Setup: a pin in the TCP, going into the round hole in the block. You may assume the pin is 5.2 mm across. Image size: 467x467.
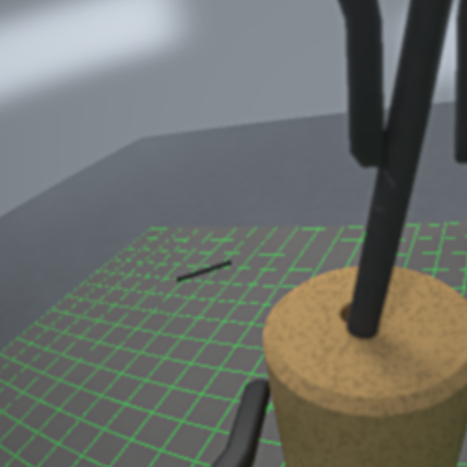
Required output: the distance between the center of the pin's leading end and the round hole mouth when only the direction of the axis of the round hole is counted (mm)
0.6
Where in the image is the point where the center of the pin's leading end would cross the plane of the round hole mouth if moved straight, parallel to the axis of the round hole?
(361, 331)
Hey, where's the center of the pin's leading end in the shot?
(361, 328)
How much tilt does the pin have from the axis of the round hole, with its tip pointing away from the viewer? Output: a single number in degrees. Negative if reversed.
-1
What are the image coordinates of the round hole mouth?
(360, 313)
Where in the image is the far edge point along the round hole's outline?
(360, 300)
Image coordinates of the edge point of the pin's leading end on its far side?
(361, 318)
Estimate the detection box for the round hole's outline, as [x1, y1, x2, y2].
[340, 301, 380, 326]
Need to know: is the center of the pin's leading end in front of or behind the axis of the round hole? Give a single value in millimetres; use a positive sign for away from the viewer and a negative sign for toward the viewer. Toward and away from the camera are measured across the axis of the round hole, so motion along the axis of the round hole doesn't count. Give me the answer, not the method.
-4.6
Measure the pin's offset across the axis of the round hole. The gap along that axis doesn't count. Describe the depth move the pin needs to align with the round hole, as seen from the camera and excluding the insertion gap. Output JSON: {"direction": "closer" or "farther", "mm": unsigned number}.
{"direction": "farther", "mm": 4.6}
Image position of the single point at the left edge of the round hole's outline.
(340, 313)
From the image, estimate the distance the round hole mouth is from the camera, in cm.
8.0 cm
